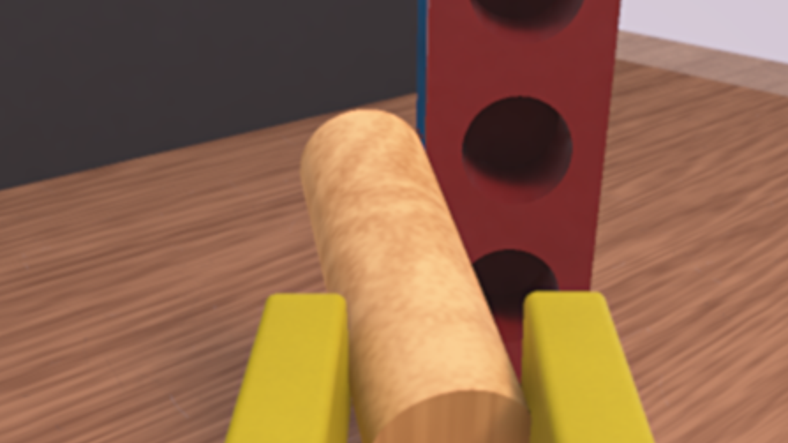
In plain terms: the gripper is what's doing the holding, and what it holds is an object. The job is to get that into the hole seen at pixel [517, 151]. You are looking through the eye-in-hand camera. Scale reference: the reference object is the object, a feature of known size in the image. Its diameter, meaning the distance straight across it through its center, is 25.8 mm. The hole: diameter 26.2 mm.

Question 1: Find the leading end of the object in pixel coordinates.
(362, 167)
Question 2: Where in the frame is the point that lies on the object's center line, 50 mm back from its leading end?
(411, 319)
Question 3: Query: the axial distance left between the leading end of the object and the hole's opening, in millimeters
31.5 mm
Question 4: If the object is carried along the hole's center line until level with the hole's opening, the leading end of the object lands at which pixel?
(369, 123)
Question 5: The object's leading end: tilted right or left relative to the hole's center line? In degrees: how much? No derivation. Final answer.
Left, 11.0°
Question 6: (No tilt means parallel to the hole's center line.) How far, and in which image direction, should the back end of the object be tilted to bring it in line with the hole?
11.0° to the left
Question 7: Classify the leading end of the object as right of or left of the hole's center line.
Left
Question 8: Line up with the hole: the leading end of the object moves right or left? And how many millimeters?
Right, 33.9 mm
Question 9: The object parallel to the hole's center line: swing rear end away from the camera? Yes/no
No
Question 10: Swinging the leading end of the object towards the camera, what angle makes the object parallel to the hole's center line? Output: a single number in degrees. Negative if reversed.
-13.7
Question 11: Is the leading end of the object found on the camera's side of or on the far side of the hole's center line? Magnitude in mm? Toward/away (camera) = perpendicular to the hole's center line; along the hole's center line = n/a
Camera's side, 9.0 mm
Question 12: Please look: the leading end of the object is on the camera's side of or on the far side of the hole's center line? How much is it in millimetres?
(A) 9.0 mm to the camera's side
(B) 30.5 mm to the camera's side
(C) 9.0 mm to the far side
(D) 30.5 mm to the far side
A
